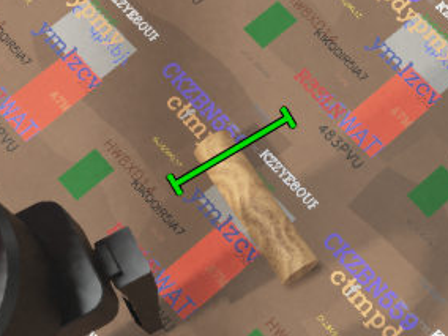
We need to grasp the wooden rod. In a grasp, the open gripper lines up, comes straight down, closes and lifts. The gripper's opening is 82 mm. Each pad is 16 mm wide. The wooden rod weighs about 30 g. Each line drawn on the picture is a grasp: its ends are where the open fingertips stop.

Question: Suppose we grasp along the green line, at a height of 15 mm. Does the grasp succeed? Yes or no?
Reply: Yes
